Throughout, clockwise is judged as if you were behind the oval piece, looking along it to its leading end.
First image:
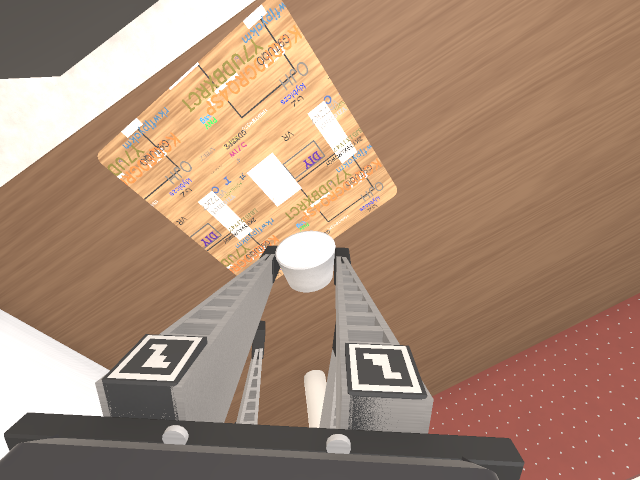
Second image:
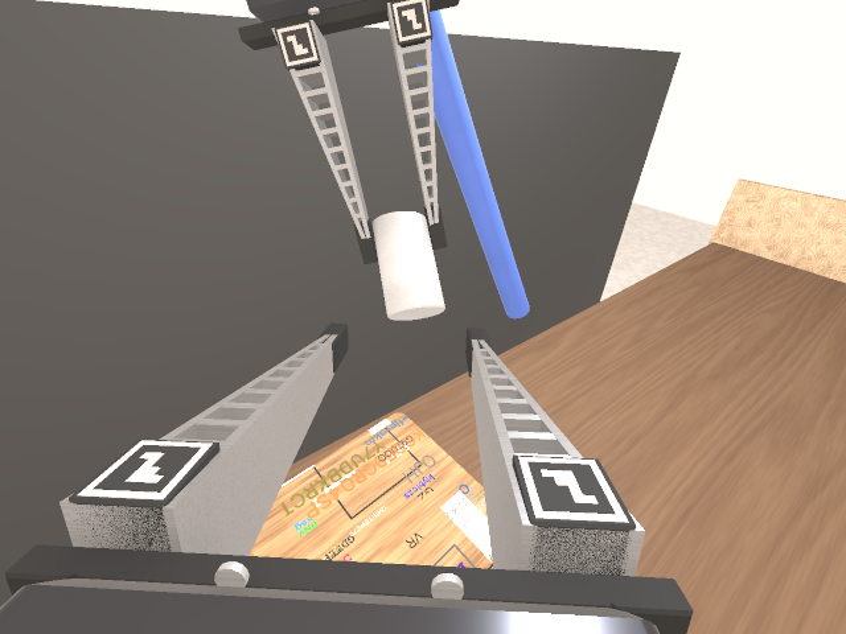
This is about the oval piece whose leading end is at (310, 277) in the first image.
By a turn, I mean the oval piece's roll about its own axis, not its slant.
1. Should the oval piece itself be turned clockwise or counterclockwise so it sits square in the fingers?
clockwise

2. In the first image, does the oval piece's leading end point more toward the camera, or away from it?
away
